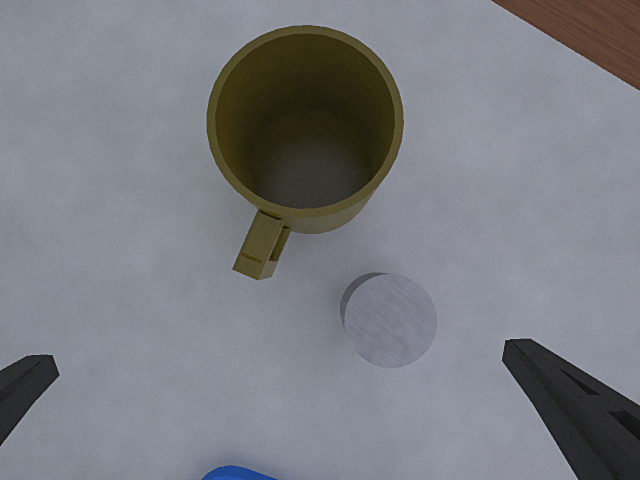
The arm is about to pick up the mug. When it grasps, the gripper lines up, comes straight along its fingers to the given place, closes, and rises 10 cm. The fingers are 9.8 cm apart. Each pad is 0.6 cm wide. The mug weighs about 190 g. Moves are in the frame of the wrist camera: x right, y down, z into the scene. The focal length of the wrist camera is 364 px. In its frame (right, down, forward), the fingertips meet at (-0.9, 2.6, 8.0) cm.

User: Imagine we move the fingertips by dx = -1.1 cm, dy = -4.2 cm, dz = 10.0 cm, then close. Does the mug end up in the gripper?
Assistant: Yes
